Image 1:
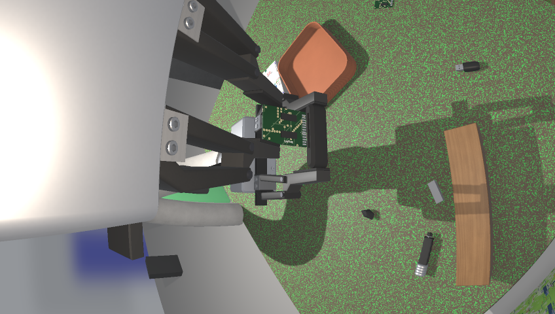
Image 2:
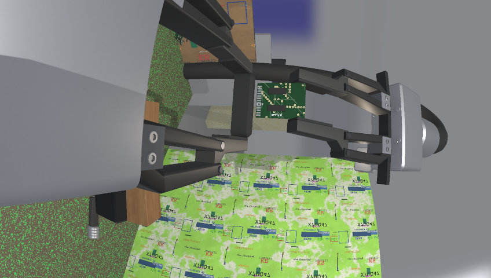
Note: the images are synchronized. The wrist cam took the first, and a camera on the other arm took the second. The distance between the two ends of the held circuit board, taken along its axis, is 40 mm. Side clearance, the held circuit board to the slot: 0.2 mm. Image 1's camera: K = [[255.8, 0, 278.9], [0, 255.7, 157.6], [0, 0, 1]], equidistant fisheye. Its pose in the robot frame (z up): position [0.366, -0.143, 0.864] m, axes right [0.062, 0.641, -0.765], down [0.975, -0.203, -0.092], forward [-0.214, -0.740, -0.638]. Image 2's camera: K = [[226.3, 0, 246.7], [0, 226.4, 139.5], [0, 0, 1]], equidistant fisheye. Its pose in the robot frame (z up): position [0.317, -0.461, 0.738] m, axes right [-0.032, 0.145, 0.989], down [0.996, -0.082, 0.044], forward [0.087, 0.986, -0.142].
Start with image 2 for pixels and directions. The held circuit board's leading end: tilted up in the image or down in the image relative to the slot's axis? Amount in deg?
0°

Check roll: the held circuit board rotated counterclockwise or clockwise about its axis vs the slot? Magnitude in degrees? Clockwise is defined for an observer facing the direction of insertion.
0°

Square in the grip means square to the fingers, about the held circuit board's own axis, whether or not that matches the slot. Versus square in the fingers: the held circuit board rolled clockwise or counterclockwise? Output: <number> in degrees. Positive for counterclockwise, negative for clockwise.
+6

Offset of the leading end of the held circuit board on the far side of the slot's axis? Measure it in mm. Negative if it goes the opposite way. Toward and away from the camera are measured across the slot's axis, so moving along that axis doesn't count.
0

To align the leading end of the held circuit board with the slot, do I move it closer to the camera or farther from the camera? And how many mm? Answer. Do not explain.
0 mm
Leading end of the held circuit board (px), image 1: [305, 129]
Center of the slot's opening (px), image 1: [308, 130]
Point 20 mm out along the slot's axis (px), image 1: [288, 127]
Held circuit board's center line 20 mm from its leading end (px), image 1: [285, 126]
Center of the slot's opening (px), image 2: [253, 100]
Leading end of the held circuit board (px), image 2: [256, 100]
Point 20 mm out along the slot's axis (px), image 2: [277, 100]
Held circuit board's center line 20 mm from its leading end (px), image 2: [280, 100]
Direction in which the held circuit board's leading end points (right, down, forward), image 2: [-0.96, -0.05, 0.29]
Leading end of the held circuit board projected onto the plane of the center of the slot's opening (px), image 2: [253, 100]
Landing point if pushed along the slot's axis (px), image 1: [308, 130]

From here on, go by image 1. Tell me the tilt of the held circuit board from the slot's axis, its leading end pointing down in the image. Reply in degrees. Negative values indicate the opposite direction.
0

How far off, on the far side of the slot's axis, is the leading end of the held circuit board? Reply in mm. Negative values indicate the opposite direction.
0
